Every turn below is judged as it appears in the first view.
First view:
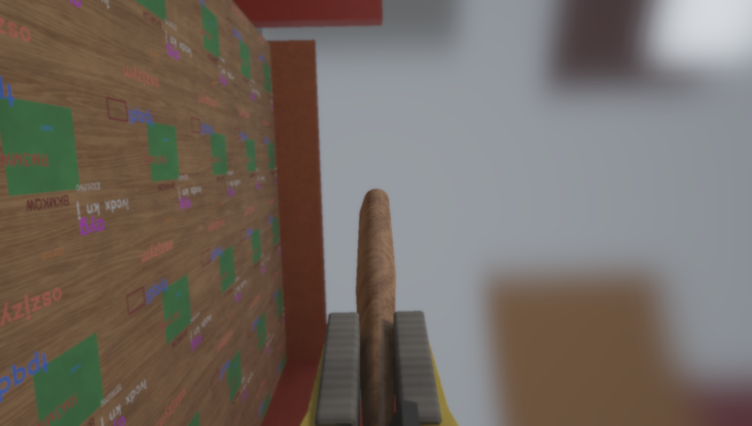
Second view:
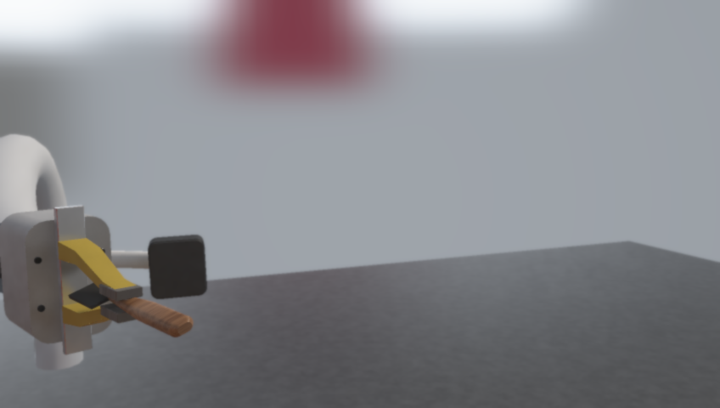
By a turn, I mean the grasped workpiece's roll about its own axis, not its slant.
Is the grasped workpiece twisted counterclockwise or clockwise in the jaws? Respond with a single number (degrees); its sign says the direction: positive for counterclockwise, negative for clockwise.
-17.8
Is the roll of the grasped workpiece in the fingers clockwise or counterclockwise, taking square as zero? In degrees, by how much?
17.8° clockwise
